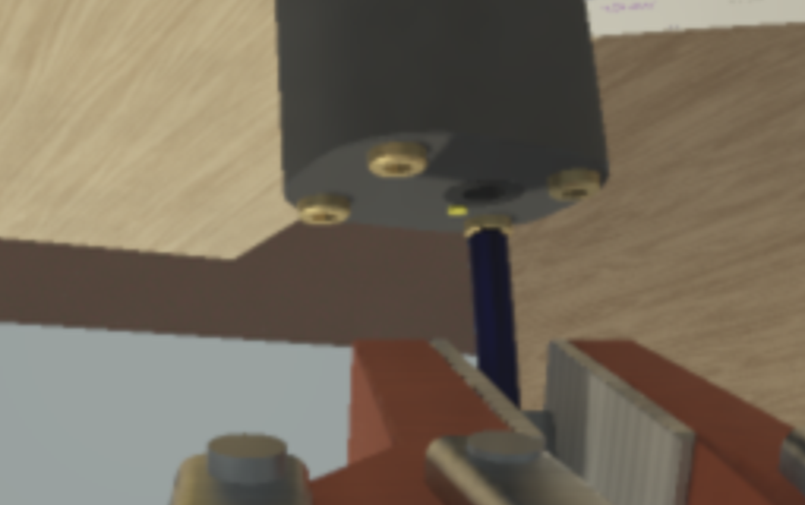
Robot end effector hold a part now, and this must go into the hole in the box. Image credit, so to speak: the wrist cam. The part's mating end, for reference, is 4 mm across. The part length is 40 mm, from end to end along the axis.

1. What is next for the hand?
It's lined up and straight, so slide it straight in.
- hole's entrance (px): (484, 193)
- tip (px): (487, 230)
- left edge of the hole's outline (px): (461, 194)
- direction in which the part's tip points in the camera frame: [-0.01, -0.98, 0.20]
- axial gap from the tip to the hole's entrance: 3.8 mm
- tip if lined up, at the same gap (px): (487, 230)
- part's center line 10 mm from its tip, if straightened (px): (494, 333)
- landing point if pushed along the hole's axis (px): (484, 193)
